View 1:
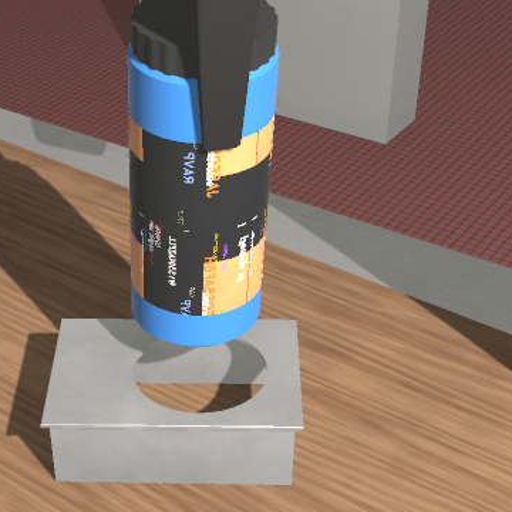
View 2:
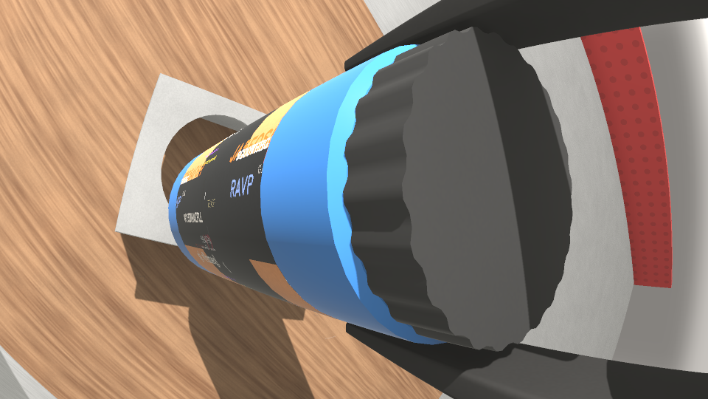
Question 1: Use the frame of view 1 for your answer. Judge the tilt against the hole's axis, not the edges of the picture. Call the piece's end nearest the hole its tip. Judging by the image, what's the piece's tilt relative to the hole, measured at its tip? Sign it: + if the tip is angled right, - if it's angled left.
-2°
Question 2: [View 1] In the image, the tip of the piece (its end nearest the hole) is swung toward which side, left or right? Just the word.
left
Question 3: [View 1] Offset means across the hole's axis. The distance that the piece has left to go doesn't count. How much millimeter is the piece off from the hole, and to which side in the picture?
1.9 mm to the left
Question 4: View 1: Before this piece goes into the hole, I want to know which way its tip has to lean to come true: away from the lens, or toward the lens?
Toward the lens
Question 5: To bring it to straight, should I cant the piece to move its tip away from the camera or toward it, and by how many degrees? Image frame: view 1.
Tip toward the camera, 3°
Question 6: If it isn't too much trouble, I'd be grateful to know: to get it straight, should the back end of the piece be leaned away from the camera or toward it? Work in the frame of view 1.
Away
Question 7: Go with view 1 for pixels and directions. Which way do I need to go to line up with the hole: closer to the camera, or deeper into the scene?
Closer to the camera.
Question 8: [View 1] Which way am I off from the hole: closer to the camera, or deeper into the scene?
Deeper into the scene.
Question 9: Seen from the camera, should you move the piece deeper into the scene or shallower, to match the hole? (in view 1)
Shallower
